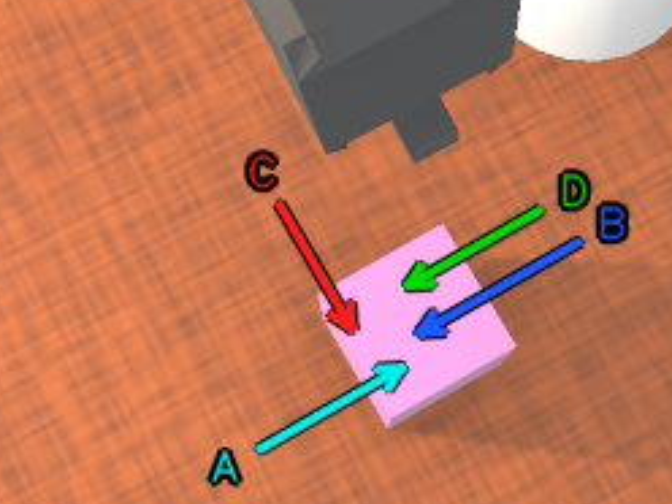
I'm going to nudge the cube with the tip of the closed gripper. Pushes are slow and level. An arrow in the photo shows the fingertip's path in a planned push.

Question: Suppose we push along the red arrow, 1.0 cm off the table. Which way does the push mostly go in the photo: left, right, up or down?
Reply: down

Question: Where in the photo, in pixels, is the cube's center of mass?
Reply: (413, 331)

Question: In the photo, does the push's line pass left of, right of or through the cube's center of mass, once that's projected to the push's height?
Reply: Left of it

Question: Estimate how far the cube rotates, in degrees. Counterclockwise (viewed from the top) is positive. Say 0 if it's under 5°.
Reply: 36
